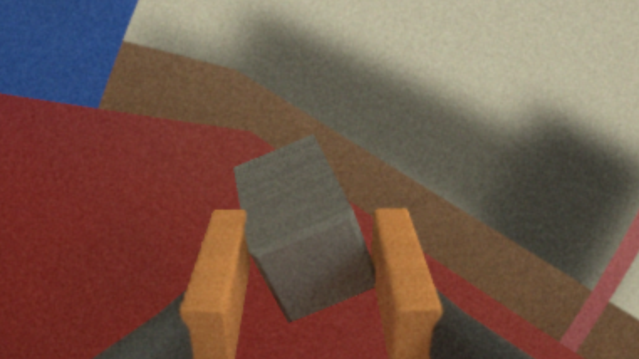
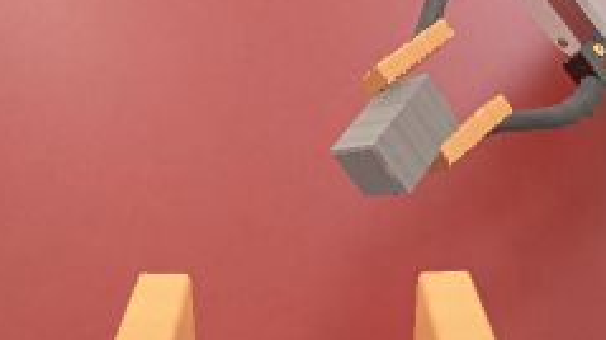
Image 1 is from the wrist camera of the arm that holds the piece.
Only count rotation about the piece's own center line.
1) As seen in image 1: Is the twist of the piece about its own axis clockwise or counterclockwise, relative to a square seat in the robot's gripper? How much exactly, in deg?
Counterclockwise, 19°
